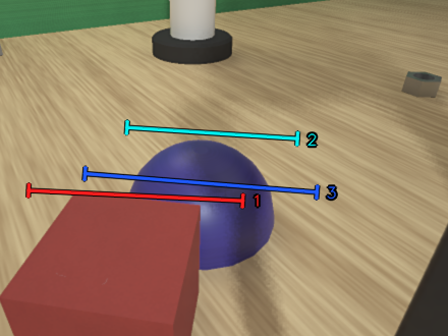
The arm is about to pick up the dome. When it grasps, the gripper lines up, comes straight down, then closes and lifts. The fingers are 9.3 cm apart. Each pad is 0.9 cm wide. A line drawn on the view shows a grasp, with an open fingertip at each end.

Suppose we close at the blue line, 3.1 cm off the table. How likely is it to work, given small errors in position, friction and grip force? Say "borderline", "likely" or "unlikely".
unlikely
